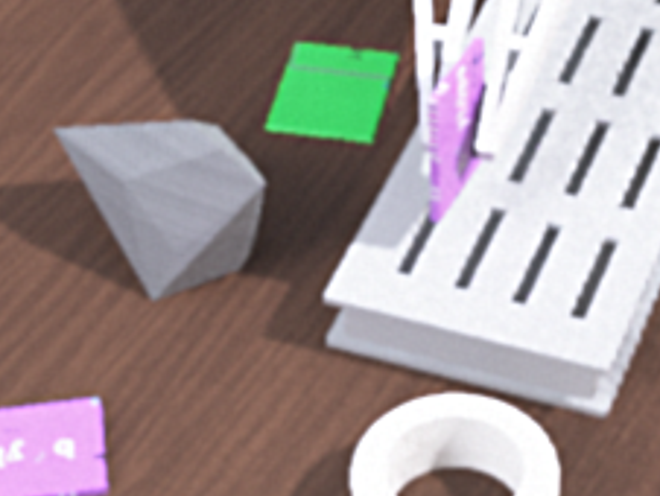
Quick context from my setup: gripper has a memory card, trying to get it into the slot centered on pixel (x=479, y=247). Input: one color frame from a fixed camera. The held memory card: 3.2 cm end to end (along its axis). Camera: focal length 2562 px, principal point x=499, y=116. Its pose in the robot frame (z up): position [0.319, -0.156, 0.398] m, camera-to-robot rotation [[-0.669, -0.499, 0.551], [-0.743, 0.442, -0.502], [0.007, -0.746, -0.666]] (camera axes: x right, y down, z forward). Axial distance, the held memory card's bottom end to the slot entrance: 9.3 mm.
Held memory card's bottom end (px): x=458, y=188
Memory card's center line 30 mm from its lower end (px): x=456, y=75
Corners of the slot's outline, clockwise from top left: x=491, y=206, x=506, y=210, x=467, y=290, x=450, y=285
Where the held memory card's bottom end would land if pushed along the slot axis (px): x=459, y=220
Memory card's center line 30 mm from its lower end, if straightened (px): x=458, y=82
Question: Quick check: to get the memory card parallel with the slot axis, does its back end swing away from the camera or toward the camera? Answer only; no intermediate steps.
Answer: Toward
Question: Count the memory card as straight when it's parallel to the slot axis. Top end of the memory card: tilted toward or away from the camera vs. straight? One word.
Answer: away
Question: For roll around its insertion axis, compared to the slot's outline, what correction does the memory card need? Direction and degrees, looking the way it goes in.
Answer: Counterclockwise 4°
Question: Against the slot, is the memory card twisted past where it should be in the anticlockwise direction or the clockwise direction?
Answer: clockwise
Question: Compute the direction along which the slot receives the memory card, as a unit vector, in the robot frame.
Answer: [0.00, 0.00, -1.00]
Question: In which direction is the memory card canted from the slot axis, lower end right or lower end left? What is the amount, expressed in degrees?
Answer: Right, 1 degree
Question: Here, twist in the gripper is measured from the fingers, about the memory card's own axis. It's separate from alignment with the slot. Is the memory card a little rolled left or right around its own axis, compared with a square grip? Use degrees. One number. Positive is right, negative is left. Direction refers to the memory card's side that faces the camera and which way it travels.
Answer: -14
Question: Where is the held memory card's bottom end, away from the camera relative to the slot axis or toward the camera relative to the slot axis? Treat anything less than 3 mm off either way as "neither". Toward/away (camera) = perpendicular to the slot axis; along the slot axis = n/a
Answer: Away
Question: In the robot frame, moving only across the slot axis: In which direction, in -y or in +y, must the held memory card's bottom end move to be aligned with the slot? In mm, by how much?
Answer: +y, 2 mm
